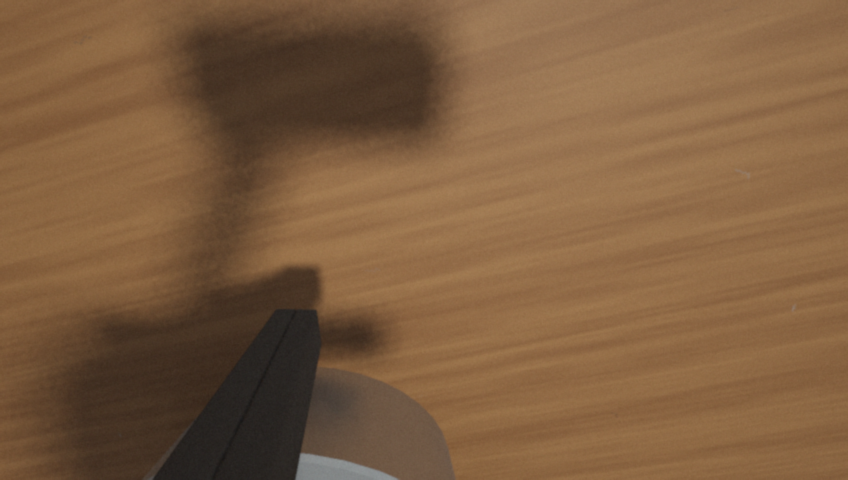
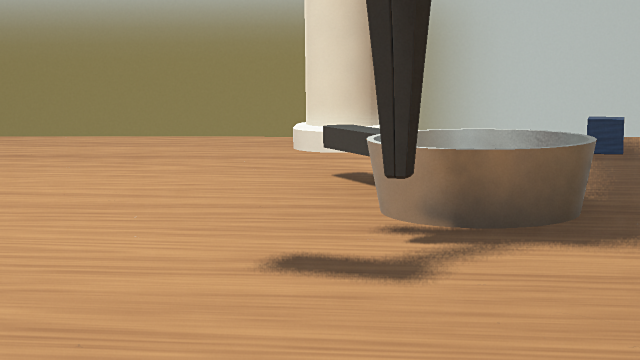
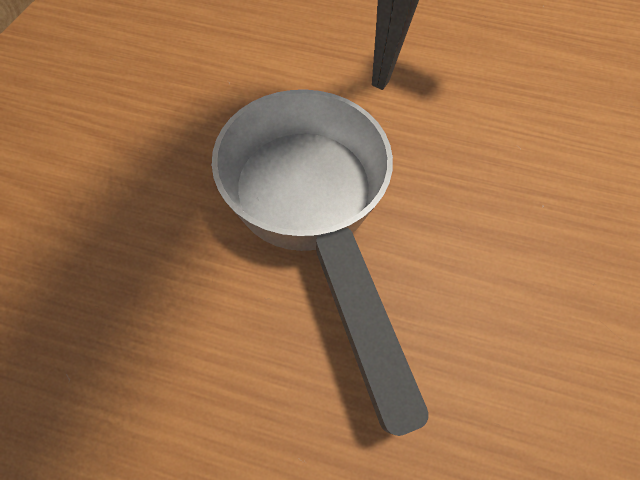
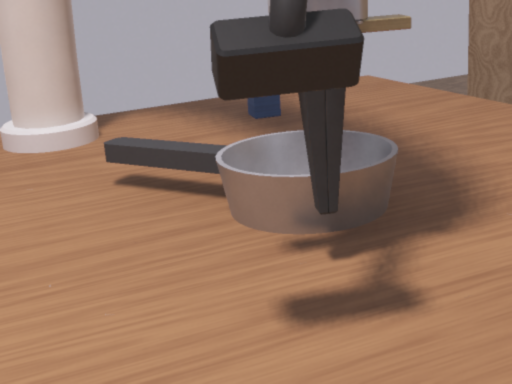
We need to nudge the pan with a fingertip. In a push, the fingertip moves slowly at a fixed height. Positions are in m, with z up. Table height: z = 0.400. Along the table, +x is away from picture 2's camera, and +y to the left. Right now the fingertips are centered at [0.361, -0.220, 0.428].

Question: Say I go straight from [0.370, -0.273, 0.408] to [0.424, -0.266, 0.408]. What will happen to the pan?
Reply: It slides along with almost no turn.
